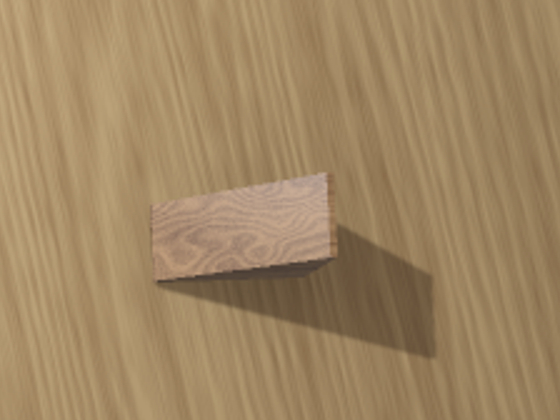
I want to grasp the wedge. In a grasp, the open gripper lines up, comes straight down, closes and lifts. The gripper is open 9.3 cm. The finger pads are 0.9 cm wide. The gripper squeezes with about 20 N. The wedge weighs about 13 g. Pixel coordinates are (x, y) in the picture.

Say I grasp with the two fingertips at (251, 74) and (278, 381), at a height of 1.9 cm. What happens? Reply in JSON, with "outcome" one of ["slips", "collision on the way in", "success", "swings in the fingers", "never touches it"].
{"outcome": "success"}
